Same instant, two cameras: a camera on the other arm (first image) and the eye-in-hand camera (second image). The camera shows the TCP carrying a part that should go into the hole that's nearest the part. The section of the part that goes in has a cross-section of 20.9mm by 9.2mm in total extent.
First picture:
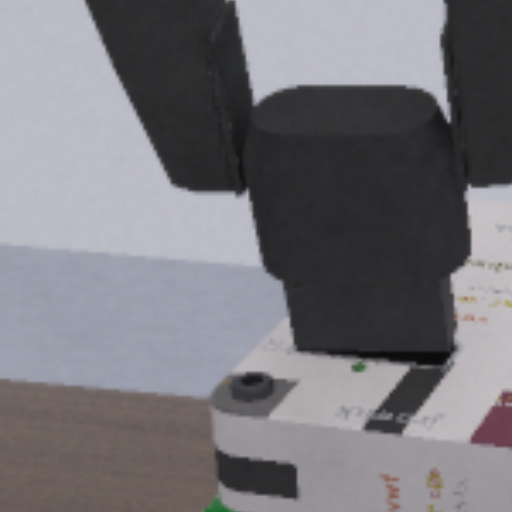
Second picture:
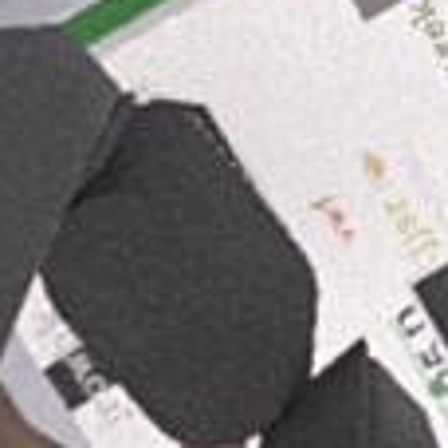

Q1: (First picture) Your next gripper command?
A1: Swing the part's rear end 4 degrees right and 10 degrees farther from the camera, pivoting on its tip. Roll it 9 degrees clockwise, as seen from its rear end. Then push it straight in.
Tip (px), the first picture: (380, 331)
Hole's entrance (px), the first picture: (381, 343)
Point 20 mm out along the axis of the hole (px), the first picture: (372, 208)
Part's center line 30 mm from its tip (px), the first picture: (350, 143)
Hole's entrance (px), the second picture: (202, 194)
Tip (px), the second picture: (203, 198)
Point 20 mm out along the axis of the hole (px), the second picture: (219, 238)
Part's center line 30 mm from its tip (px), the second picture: (172, 303)
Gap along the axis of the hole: 0.18 cm
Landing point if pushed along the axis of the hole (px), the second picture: (202, 194)
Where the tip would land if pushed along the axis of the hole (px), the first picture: (381, 343)

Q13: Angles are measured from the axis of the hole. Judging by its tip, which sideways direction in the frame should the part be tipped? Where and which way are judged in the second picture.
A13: Left

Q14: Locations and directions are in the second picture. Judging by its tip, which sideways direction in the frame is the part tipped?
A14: Right
